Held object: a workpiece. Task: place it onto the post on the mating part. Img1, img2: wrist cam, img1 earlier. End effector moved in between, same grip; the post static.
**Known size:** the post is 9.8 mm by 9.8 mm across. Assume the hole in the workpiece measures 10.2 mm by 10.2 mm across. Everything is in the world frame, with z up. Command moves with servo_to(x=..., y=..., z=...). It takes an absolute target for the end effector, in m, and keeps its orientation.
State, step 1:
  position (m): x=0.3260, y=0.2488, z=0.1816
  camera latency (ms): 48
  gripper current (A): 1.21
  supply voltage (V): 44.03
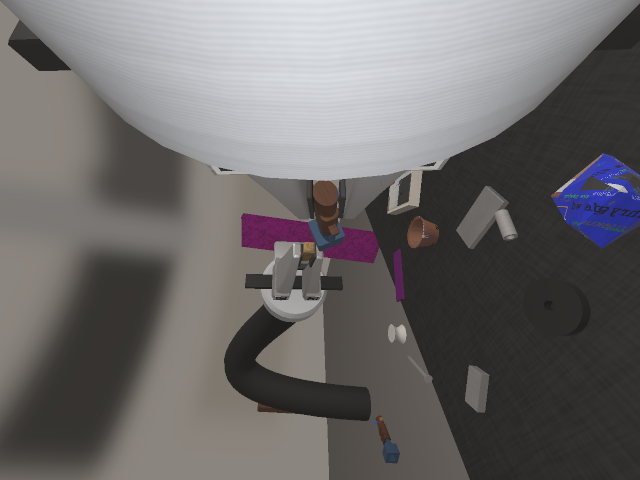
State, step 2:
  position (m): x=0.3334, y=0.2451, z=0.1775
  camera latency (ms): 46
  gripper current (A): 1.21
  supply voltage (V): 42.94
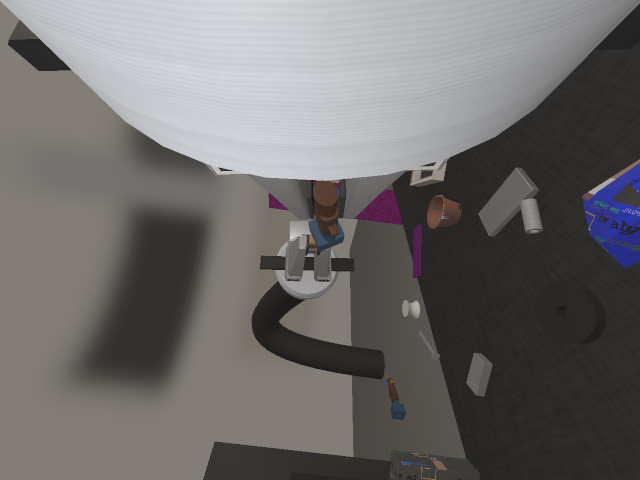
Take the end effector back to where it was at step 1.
servo_to(x=0.3260, y=0.2488, z=0.1816)

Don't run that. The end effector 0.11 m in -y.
servo_to(x=0.3334, y=0.1351, z=0.1775)
